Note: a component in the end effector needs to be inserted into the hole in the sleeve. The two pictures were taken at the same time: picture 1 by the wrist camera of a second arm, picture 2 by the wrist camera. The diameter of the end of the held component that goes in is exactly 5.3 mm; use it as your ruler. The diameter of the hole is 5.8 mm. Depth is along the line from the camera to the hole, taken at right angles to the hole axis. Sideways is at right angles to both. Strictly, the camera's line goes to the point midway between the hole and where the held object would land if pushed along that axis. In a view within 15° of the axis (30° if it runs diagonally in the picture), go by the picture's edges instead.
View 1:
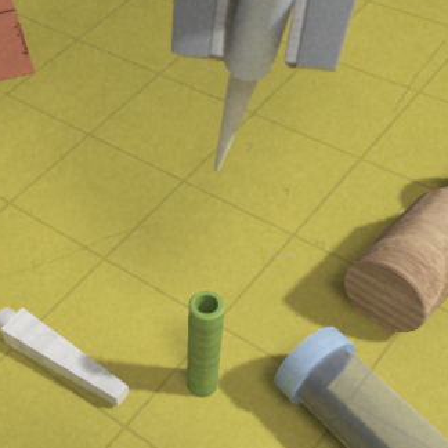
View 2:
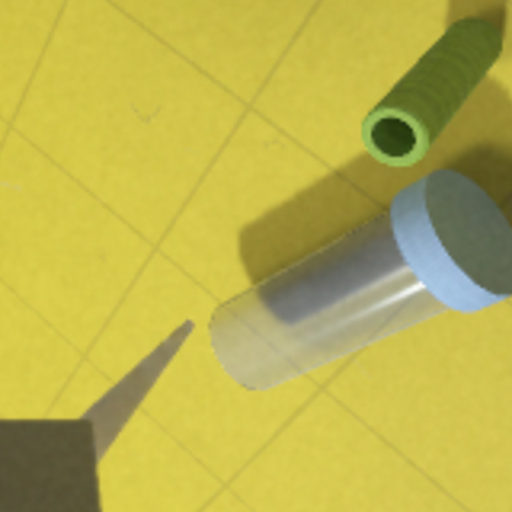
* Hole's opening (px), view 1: [206, 304]
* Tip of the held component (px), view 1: [216, 169]
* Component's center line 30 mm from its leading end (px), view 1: [254, 41]
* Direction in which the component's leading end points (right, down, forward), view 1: [-0.04, 0.49, 0.87]
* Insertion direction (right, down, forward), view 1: [0.10, 0.58, 0.81]
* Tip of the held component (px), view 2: [190, 323]
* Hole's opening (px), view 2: [393, 137]
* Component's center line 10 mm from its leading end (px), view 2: [131, 389]
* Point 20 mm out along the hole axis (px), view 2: [337, 202]
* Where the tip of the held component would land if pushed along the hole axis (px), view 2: [363, 134]
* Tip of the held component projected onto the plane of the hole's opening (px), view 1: [207, 317]

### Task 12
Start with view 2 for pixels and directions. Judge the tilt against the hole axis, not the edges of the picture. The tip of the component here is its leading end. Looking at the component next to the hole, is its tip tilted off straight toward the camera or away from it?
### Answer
Its tip is tilted off toward the camera.

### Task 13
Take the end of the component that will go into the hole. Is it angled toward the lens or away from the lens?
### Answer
Toward the lens

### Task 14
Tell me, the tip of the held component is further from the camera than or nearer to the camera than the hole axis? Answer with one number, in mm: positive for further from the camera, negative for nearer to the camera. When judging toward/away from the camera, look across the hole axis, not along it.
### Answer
+2

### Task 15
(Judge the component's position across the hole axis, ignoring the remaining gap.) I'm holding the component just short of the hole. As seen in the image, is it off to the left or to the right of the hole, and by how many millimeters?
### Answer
To the left, 3 mm

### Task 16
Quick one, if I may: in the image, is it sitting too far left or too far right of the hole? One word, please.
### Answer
left

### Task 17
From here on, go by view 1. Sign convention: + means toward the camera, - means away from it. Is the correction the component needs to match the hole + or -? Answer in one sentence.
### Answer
The correction is -.
